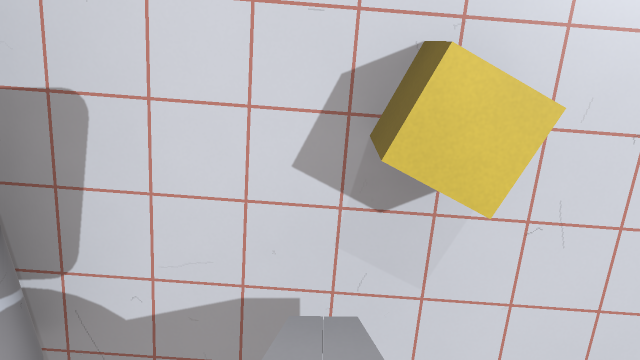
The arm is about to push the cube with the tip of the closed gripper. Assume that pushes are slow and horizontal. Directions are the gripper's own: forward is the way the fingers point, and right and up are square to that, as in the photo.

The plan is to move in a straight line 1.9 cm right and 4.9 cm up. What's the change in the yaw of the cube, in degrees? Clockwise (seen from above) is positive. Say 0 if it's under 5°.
34

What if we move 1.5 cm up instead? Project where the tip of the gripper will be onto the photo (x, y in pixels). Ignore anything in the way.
[322, 280]
